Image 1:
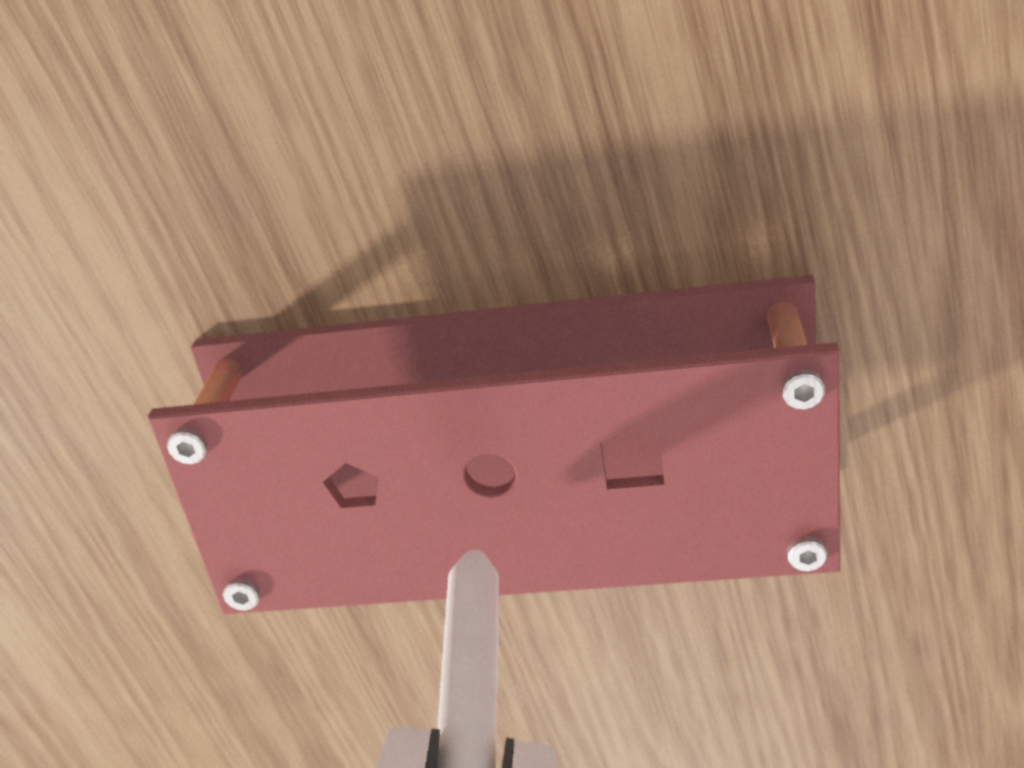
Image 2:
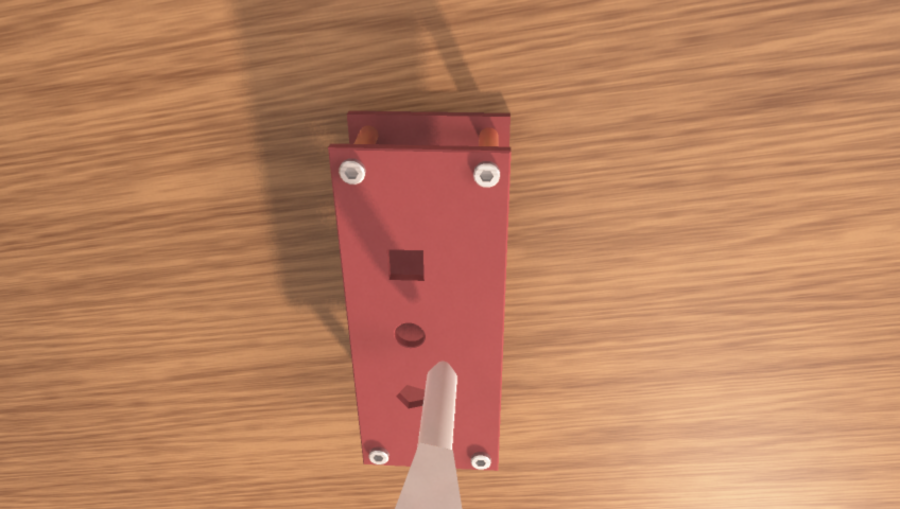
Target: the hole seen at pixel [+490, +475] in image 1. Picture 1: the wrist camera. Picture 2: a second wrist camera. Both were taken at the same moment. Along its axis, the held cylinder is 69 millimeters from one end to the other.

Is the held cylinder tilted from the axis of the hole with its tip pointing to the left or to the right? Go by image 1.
left

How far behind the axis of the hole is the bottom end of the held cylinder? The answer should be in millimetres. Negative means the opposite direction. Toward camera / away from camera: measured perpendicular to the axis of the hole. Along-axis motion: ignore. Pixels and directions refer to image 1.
10.4

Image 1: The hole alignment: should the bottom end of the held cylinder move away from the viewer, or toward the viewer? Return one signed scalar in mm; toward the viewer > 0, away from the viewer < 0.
10.4
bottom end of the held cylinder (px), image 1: (474, 558)
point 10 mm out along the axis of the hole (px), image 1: (484, 514)
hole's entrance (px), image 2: (409, 335)
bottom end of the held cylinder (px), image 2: (443, 366)
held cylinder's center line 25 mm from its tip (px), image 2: (436, 432)
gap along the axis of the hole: 8.4 mm
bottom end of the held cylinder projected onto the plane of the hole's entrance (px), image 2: (445, 346)
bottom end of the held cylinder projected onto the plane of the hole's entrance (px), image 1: (479, 525)

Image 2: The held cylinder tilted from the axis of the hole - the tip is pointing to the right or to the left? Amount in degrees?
0°
